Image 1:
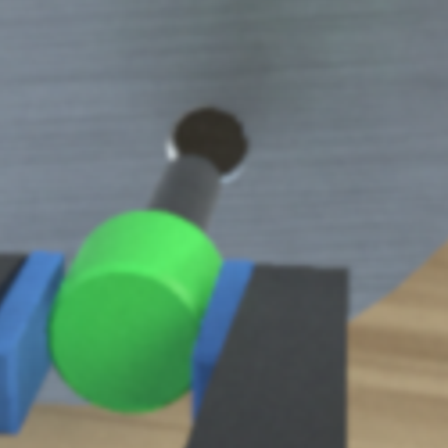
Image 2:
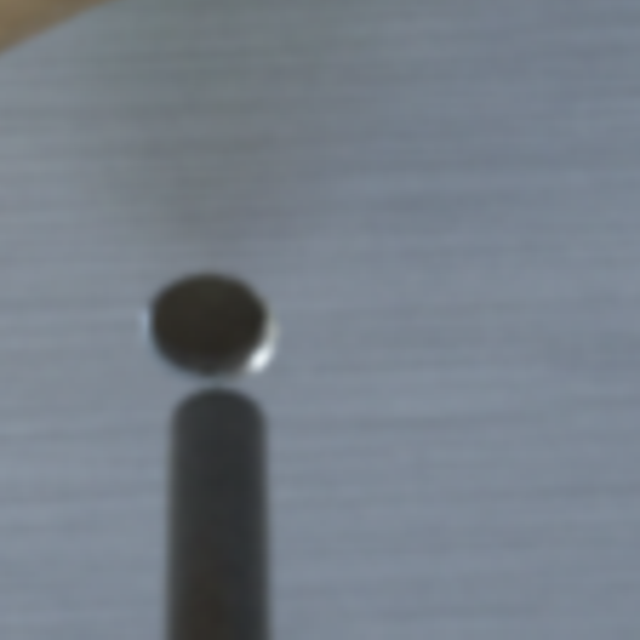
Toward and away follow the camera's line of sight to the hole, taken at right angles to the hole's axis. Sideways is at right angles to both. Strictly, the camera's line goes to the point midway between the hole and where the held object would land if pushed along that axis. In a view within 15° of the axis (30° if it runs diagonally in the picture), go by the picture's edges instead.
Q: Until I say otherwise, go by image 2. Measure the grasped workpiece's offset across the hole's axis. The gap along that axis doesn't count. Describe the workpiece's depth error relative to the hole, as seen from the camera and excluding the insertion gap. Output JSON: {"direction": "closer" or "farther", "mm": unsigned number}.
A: {"direction": "closer", "mm": 1}
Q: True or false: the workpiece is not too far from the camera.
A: True
